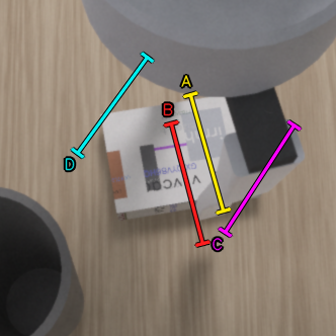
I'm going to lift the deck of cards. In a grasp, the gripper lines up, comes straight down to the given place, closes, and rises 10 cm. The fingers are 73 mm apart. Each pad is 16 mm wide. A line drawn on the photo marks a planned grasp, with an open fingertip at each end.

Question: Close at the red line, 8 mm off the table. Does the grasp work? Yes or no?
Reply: No
